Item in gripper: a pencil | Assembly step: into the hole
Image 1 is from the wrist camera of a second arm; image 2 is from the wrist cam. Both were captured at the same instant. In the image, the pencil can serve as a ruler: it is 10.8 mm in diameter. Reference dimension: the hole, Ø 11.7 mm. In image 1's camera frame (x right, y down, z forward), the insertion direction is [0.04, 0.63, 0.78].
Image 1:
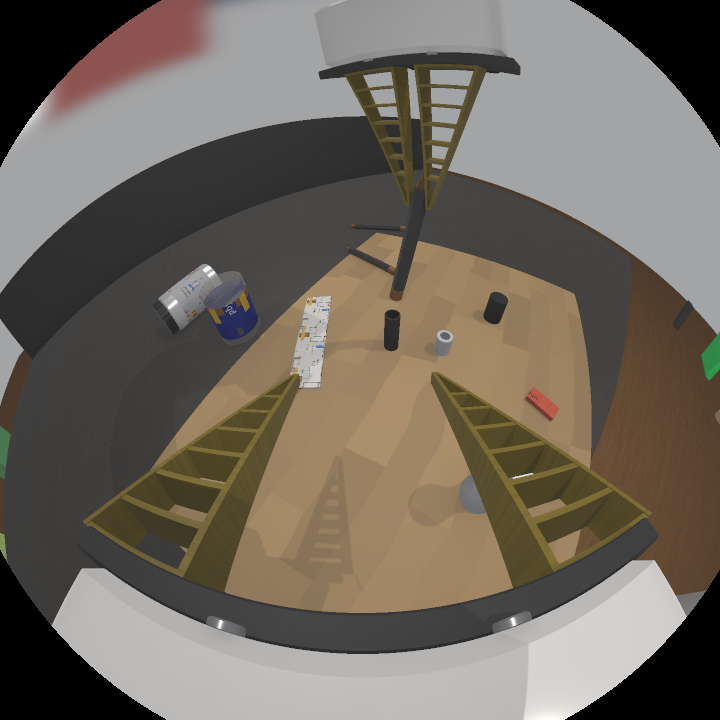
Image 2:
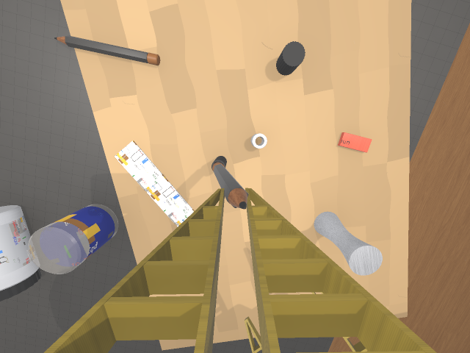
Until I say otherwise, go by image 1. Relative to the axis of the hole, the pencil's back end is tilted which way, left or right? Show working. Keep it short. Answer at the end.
Leading end at (395, 297)
50 mm back along its center line: (408, 248)
If it were straight, that would be at (397, 244)
The difference has a component of 10.7 px right
At about 1.39 px/mm, that's 10.7 / 1.39 = 7.7 mm
Its back end leans asin(7.7 / 50) = 9° that way, so its leading end points left
=> Right

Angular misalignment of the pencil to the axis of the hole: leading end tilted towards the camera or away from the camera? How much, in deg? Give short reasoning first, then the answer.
If it were straight, the pencil would be seen about 53° from end-on
It's seen about 49° from end-on
Its back end leans 53 - 49 = 4° towards the camera, so its leading end points away from the camera
=> 4 deg away

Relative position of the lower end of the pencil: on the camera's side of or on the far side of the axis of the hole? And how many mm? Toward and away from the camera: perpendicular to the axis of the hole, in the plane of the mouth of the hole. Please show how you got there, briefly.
Leading end at (395, 297), hole at (392, 314)
Gap along the axis ≈ 18.1 mm
Pushed straight in, it lands at (394, 313)
Its miss has a component of 0.8 px away from the camera
Scale that way ≈ 0.73 px/mm
Offset = 0.8 / 0.73 = 1.1 mm
=> 1.1 mm to the far side
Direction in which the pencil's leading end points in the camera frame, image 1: [-0.10, 0.55, 0.83]
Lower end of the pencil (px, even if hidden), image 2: (218, 167)
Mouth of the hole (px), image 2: (218, 166)
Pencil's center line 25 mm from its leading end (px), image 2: (220, 172)
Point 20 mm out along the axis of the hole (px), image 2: (216, 170)
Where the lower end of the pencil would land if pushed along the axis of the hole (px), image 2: (219, 165)
